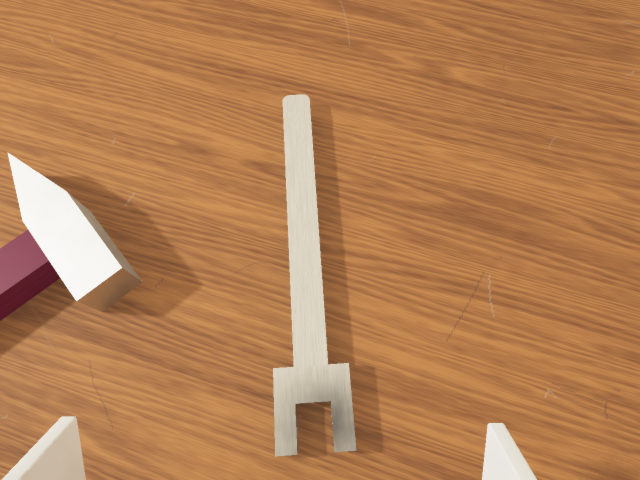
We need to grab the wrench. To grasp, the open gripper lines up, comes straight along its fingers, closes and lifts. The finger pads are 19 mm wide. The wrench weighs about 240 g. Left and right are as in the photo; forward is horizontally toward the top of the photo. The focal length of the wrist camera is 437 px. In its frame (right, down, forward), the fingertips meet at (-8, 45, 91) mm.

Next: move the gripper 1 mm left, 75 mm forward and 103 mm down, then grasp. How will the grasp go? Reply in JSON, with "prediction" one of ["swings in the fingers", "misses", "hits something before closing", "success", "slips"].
{"prediction": "success"}

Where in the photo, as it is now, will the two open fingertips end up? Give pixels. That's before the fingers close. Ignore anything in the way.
(220, 265) and (389, 266)

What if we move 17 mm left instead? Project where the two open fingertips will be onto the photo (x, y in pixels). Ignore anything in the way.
(2, 452) and (397, 459)

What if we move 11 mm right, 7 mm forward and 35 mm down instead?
(189, 414) and (477, 418)

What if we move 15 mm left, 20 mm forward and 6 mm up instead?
(18, 351) and (405, 355)

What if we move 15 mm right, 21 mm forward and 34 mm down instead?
(206, 364) and (484, 367)

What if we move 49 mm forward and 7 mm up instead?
(110, 226) and (463, 228)

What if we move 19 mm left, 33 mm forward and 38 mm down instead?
(108, 327) and (369, 330)
